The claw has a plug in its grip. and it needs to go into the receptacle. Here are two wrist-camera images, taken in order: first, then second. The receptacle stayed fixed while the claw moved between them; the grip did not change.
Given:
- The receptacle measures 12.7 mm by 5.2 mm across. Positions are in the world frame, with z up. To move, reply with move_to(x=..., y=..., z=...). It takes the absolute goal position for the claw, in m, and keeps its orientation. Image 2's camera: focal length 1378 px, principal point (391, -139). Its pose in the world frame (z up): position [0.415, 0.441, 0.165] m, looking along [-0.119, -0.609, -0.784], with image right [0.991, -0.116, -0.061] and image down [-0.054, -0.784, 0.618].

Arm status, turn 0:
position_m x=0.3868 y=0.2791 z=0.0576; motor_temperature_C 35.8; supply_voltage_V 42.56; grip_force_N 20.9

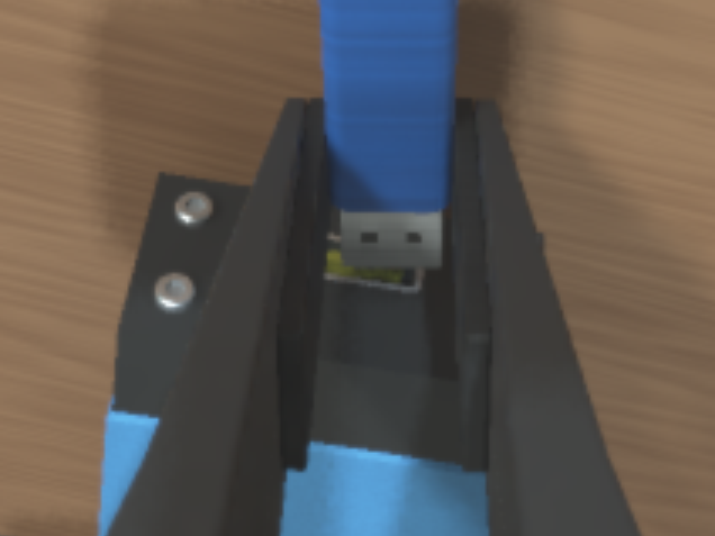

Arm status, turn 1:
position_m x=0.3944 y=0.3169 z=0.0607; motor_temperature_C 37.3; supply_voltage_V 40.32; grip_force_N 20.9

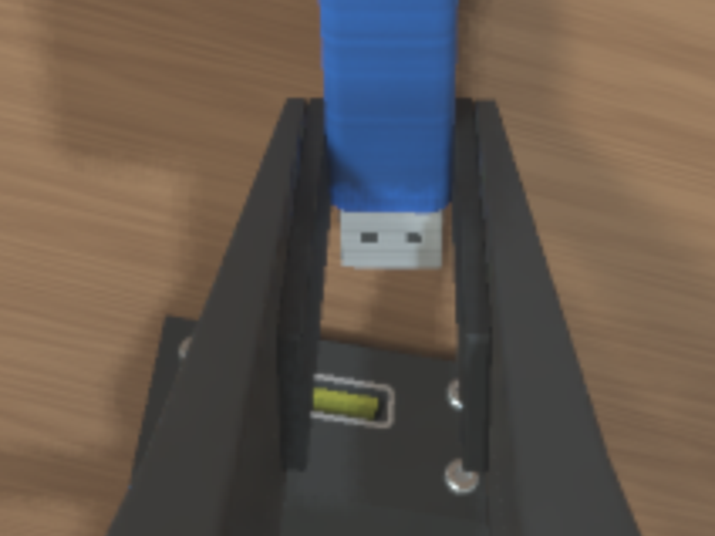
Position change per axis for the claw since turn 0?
x=0.0076 y=0.0378 z=0.0031
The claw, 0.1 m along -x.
move_to(x=0.2944, y=0.3169, z=0.0607)
